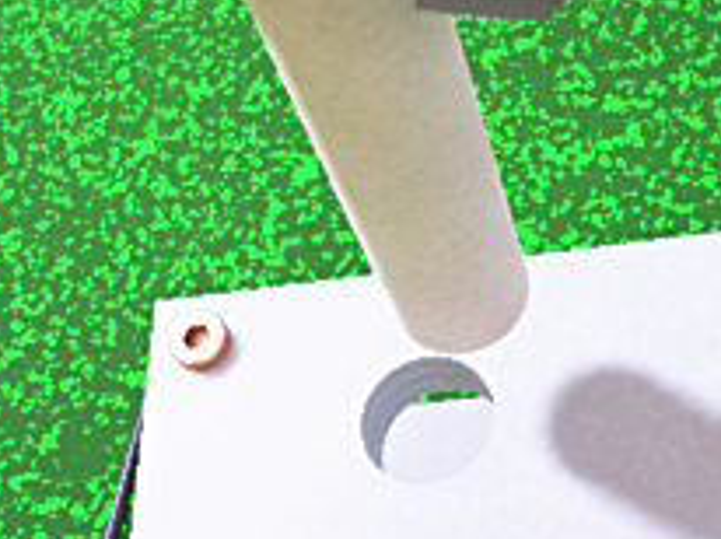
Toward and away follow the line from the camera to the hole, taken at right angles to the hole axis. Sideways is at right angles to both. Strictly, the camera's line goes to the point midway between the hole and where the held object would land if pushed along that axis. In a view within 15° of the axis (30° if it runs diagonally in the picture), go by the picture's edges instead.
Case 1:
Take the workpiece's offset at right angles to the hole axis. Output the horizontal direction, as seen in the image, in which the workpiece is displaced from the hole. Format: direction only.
right

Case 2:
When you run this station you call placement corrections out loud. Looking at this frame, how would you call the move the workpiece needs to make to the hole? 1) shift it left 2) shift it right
1

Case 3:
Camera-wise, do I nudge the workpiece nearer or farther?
nearer

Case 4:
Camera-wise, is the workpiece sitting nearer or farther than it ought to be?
farther

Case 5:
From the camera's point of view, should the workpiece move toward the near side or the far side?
Toward the near side.

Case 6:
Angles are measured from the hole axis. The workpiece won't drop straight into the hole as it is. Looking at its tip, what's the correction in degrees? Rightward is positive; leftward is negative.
+2°
